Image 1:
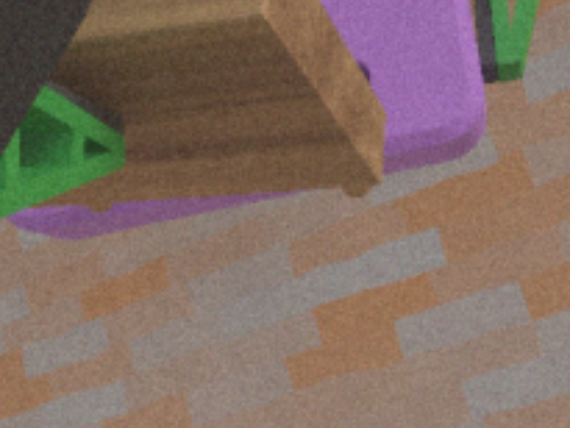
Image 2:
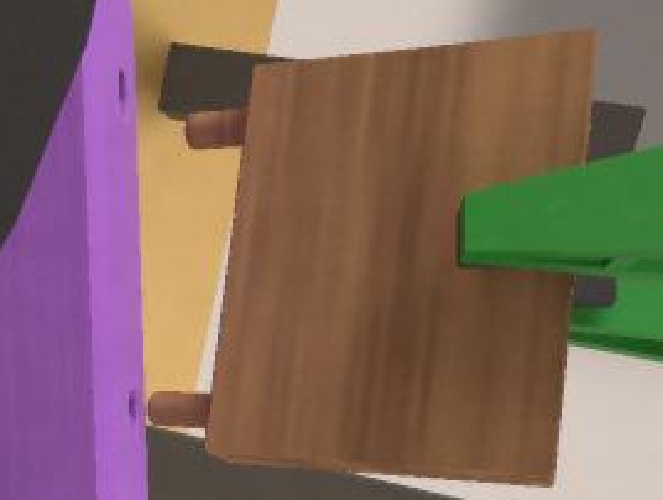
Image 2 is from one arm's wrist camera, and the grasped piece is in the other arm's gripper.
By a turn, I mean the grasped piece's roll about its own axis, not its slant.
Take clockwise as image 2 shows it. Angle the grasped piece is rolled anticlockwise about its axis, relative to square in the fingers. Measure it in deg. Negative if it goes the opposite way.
+1
